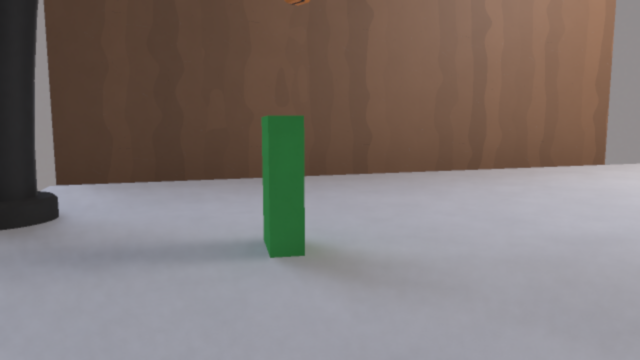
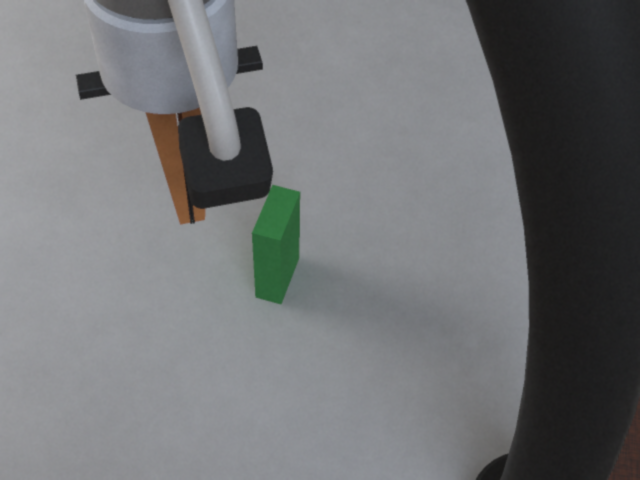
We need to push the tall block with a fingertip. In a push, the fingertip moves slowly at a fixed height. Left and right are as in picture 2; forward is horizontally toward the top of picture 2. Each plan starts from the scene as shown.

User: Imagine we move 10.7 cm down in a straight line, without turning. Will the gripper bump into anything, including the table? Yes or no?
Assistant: No

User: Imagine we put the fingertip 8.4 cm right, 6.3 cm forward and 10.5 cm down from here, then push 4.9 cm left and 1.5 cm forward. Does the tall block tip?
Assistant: Yes.
